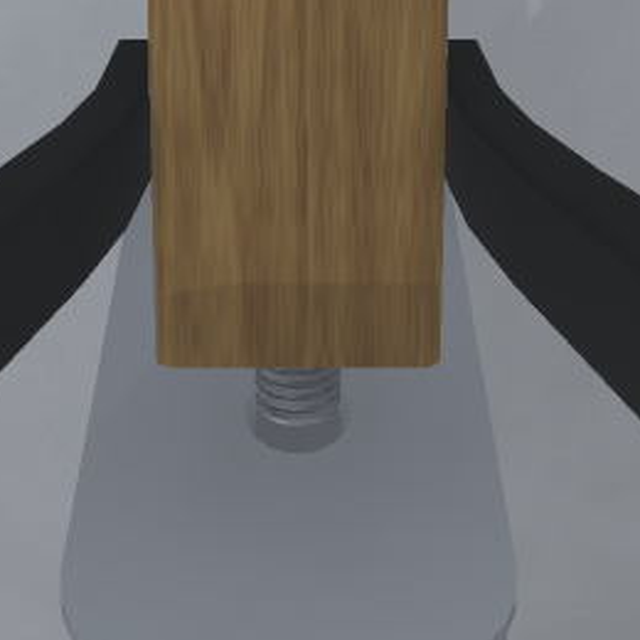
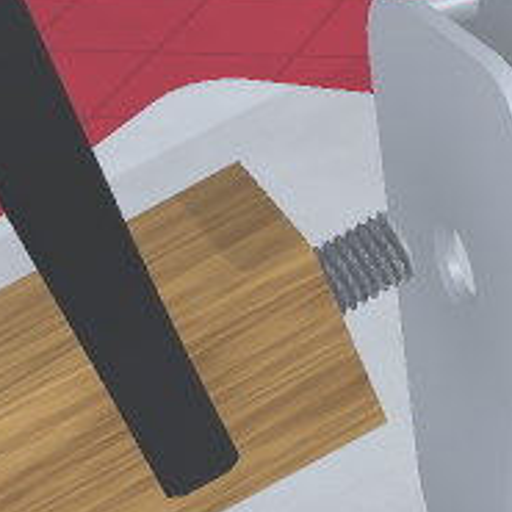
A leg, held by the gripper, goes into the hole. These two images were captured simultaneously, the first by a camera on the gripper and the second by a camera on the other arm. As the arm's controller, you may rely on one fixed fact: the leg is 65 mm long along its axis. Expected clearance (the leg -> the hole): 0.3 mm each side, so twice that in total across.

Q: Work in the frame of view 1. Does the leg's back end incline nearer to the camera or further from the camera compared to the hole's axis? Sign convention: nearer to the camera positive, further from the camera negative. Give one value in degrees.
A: -14
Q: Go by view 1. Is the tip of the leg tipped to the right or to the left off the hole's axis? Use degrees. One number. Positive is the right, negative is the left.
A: -1
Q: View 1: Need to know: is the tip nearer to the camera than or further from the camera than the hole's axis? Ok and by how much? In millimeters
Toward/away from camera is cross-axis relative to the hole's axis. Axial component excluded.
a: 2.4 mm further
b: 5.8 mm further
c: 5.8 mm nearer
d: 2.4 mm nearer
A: c
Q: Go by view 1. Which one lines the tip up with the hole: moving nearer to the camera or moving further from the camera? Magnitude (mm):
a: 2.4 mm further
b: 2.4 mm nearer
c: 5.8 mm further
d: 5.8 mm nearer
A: c
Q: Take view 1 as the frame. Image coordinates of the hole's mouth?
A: [298, 411]
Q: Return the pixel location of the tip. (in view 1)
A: [297, 403]
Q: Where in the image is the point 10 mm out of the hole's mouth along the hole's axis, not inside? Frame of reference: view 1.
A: [297, 349]
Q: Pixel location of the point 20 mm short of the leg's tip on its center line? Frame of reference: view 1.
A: [297, 243]
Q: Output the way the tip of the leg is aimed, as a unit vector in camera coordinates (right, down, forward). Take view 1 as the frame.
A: [0.00, 0.97, 0.25]
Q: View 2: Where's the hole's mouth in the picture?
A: [453, 267]
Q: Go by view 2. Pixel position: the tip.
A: [399, 243]
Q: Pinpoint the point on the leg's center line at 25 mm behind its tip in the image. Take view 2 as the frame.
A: [231, 334]
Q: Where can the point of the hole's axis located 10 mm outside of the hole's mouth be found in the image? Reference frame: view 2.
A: [385, 288]
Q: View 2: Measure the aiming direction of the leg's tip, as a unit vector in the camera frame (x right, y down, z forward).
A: [0.87, -0.49, 0.10]
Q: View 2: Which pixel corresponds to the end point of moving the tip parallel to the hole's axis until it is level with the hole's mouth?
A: [449, 228]
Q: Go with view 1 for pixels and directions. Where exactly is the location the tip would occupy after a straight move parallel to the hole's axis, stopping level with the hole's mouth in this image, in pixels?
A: [298, 448]
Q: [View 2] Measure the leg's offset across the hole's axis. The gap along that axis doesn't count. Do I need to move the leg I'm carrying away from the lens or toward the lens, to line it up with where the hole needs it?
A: I need to move it away from the lens.
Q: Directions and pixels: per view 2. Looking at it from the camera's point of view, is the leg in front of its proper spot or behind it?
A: front
